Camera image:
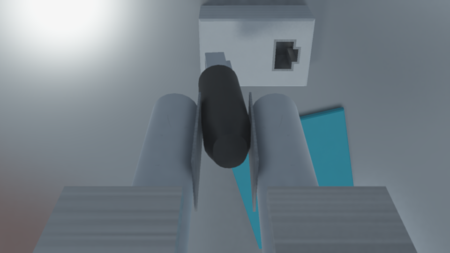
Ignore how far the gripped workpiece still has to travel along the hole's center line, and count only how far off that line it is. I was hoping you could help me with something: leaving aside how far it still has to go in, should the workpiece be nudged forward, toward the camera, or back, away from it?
back
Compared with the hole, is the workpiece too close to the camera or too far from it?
Too close
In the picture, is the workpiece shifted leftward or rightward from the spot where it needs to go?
It's shifted leftward.
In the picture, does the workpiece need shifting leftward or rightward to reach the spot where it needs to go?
It needs shifting rightward.
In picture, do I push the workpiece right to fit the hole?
Yes
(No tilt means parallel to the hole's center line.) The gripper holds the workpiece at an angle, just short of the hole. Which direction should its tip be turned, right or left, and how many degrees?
Right, 5 degrees
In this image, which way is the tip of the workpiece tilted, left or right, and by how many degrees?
Left, 5 degrees
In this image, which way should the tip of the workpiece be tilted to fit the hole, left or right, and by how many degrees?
Right, 5 degrees
